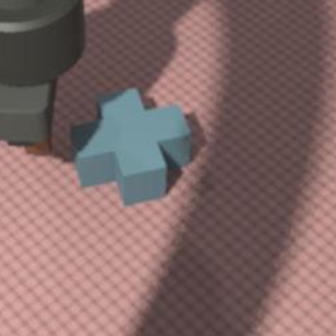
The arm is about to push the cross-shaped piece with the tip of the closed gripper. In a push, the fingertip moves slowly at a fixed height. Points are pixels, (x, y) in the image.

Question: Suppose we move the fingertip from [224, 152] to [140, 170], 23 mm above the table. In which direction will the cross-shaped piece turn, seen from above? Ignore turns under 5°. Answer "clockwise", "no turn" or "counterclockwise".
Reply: clockwise
